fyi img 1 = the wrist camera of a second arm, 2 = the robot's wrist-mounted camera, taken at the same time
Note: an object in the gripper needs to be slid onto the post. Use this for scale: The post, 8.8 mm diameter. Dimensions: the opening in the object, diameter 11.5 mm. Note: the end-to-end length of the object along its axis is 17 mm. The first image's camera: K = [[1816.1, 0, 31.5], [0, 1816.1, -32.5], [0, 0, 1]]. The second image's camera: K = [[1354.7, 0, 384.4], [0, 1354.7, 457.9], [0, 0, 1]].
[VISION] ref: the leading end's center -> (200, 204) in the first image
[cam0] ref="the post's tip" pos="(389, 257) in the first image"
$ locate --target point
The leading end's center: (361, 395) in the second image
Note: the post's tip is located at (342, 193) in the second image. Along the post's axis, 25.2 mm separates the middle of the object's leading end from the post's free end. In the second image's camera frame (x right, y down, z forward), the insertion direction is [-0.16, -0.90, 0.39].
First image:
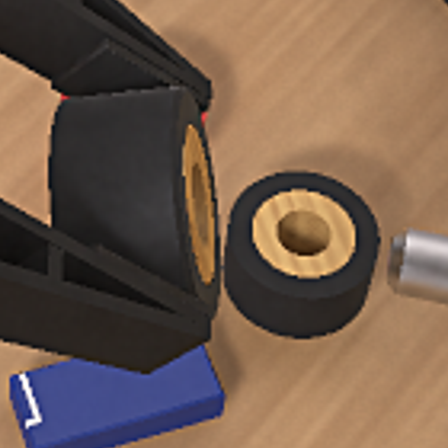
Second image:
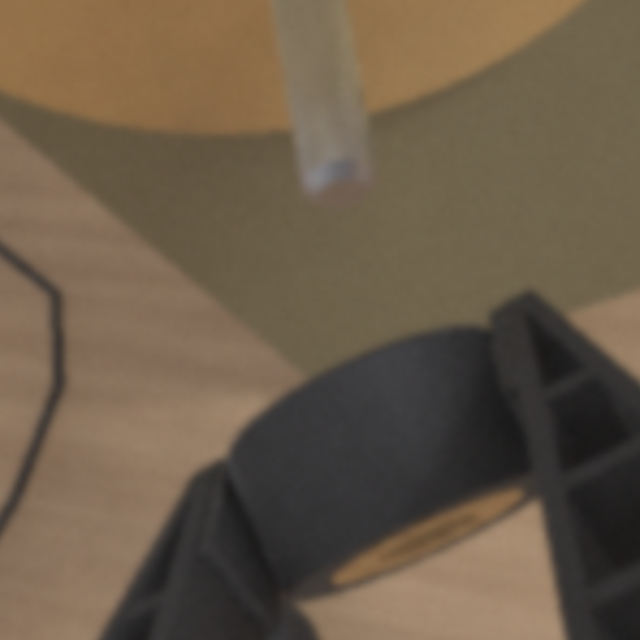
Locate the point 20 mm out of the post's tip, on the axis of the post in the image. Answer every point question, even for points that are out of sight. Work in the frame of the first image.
(236, 225)
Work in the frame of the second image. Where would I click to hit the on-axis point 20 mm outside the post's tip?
(370, 349)
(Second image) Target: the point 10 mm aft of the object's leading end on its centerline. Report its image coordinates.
(401, 480)
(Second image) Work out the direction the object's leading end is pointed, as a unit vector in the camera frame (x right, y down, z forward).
[-0.42, -0.89, 0.20]
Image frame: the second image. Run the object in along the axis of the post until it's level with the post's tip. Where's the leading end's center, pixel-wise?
(327, 196)
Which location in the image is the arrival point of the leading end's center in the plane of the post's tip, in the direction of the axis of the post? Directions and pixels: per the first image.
(391, 244)
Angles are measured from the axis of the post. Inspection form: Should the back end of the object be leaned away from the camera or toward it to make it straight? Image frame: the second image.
The back end should be leaned 11.4° toward the camera.
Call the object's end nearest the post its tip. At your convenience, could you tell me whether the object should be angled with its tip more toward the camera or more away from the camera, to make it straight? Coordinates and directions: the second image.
Away
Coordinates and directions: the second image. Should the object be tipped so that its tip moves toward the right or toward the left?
Its tip should move toward the right.
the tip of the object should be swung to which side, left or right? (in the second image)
right
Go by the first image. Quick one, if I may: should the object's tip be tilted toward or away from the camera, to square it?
Away
